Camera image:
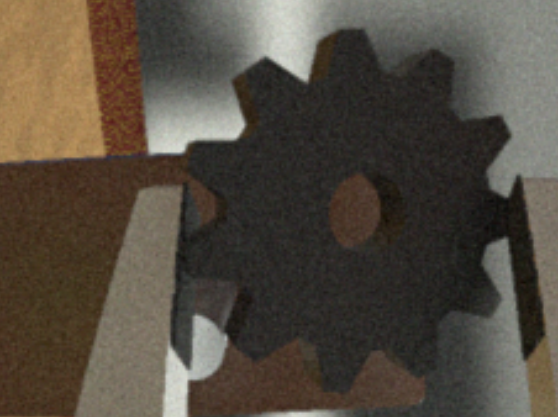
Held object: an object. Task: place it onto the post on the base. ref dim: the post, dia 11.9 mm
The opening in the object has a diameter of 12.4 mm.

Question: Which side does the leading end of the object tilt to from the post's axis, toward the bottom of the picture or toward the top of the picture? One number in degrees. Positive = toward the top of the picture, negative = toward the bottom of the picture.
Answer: 0
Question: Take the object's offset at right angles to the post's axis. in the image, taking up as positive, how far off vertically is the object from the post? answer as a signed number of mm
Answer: +24 mm
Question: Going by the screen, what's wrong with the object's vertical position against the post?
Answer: It's high
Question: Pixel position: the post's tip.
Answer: (190,347)
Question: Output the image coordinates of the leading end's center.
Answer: (345,209)
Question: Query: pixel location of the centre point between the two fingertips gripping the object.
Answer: (352,195)
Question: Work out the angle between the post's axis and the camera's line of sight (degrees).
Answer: 16
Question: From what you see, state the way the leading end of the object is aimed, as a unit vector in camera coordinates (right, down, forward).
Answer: [-0.32, -0.11, 0.94]
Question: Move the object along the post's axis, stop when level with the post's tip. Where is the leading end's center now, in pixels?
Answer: (341,207)
